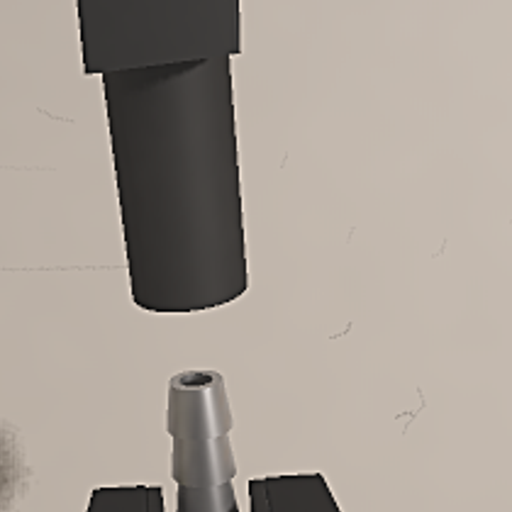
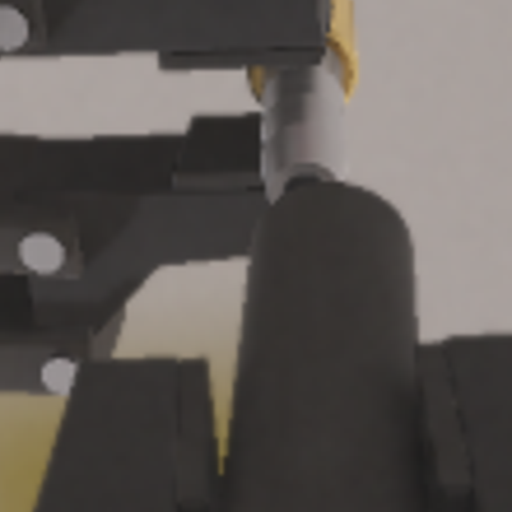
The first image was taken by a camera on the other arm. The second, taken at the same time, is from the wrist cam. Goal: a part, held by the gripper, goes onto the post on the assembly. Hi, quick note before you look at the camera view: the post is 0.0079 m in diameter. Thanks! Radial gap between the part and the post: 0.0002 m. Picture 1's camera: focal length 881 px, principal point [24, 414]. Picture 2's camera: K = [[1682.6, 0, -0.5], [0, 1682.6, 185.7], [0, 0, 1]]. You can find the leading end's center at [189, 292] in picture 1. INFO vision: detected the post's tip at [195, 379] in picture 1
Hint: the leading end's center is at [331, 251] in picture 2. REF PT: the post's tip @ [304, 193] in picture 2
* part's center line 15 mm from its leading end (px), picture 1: [175, 161]
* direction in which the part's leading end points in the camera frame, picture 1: [0.18, 0.89, 0.42]
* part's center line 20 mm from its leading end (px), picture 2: [326, 387]
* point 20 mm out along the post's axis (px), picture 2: [307, 316]
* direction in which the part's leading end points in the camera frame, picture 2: [0.19, -0.45, 0.87]
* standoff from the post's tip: 10 mm
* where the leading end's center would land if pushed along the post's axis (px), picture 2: [328, 193]
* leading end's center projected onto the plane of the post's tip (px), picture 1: [196, 373]
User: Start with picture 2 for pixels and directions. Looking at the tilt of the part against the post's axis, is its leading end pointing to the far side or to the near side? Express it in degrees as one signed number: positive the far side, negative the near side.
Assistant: 1
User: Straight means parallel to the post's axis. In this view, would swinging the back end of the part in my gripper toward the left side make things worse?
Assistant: Yes
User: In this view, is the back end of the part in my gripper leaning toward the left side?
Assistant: Yes
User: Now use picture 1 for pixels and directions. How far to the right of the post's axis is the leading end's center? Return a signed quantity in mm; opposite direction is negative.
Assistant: 0
